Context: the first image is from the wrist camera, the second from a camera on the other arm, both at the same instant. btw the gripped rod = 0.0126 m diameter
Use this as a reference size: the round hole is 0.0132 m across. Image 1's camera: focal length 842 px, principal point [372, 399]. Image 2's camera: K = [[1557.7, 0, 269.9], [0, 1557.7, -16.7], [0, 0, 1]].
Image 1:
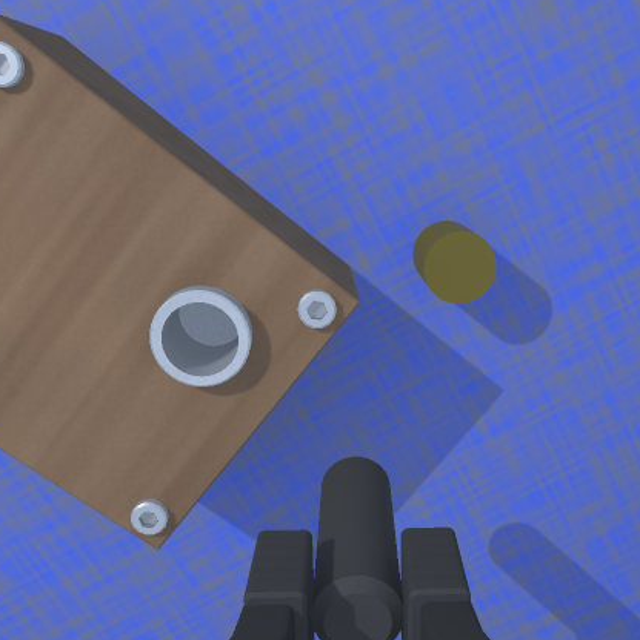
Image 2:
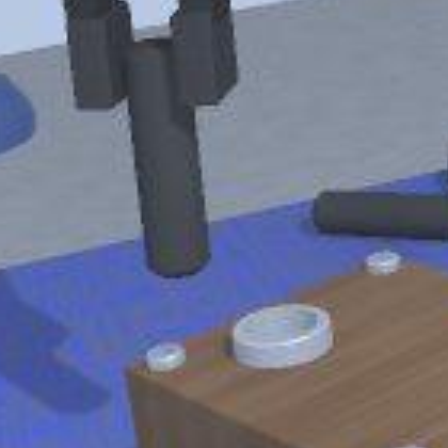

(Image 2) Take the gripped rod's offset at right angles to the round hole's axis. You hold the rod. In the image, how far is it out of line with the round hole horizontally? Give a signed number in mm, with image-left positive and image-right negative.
+17 mm
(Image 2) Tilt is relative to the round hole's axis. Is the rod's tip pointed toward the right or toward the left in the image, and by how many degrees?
Toward the left, 3°
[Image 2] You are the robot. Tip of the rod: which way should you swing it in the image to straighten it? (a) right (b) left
a
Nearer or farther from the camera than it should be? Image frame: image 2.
farther
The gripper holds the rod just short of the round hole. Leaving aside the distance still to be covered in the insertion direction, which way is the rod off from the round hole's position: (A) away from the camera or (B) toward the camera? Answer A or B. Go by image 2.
A
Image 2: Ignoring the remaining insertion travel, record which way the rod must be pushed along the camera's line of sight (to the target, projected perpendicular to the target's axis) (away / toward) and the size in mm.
Toward, 35 mm
